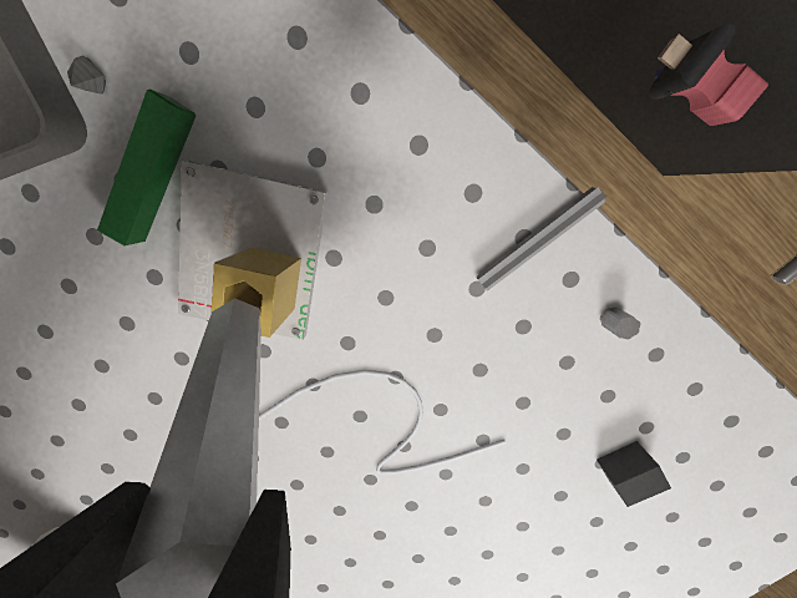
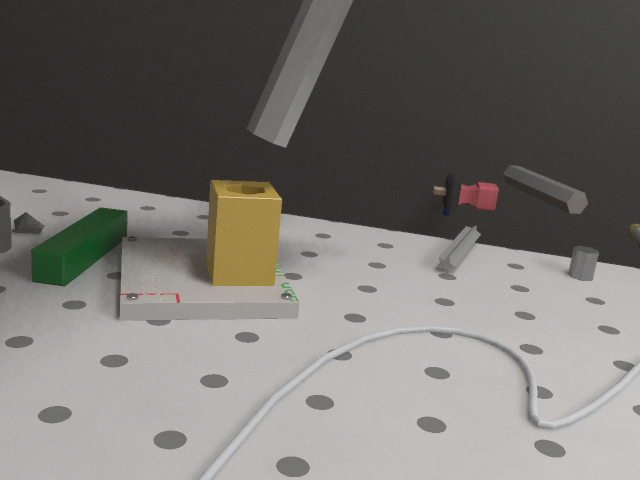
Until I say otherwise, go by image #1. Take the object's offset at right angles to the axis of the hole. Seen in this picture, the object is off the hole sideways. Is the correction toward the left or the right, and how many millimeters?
Toward the left, 9 mm
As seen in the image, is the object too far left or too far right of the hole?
Too far right
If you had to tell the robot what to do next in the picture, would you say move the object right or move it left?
I'd say move it left.
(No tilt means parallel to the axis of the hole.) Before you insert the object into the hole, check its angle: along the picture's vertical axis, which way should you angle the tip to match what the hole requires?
Down
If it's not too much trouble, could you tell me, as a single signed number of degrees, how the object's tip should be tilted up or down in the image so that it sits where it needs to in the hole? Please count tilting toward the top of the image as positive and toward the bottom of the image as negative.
-3.8°
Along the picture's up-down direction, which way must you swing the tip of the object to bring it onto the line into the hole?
Downward
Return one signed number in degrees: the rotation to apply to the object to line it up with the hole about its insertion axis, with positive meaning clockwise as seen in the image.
10.0
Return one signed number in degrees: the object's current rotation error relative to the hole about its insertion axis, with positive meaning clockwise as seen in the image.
-10.0
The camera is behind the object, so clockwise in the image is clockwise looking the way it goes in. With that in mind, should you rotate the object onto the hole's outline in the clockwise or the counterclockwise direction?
Rotate it in the clockwise direction.
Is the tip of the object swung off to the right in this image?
No.
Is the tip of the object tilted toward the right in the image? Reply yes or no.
no
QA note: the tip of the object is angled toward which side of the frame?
Left
